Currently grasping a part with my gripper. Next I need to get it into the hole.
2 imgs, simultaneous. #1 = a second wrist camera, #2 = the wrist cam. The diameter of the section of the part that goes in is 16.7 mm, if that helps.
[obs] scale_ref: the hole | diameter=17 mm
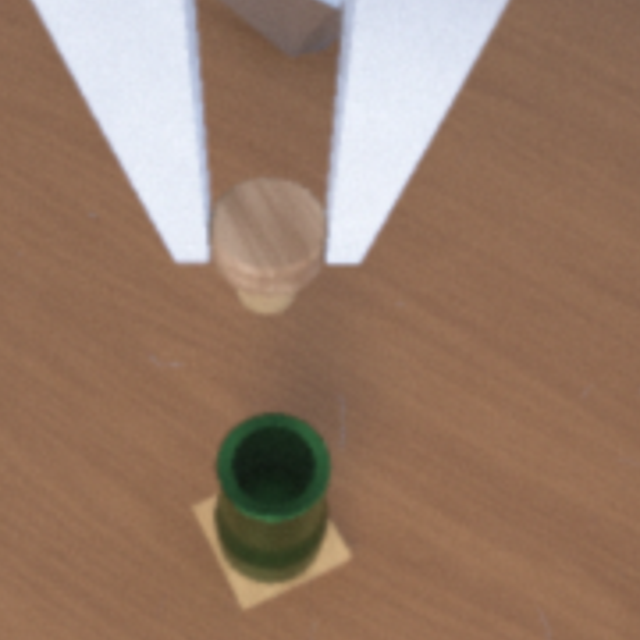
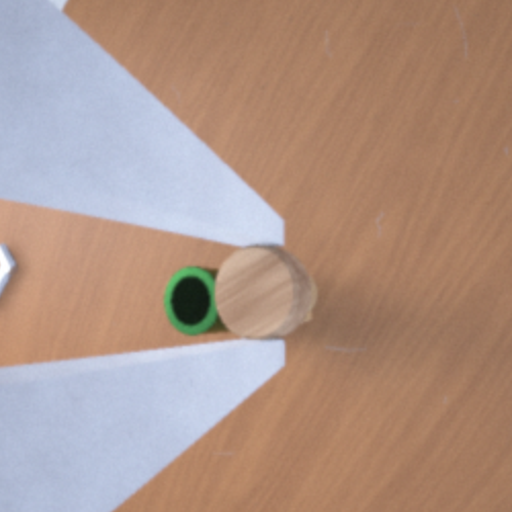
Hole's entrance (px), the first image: (273,464)
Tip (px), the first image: (266,287)
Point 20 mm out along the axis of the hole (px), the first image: (275,428)
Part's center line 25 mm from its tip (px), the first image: (268,223)
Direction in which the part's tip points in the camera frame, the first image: [-0.02, 0.54, 0.84]
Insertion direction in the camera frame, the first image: [-0.01, 0.56, 0.83]
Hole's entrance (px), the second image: (190,300)
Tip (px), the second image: (296,293)
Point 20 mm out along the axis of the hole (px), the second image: (150,300)
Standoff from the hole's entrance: 2.9 mm
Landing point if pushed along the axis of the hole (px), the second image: (300,293)
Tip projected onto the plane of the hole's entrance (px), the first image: (266,294)

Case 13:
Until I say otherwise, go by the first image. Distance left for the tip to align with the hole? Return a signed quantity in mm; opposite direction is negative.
-2.3

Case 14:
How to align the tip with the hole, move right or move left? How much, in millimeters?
Right, 2.3 mm

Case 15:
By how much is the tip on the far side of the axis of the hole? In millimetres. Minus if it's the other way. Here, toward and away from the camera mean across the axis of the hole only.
39.8

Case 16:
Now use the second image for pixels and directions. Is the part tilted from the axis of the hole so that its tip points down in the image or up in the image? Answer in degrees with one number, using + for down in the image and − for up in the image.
-0.6
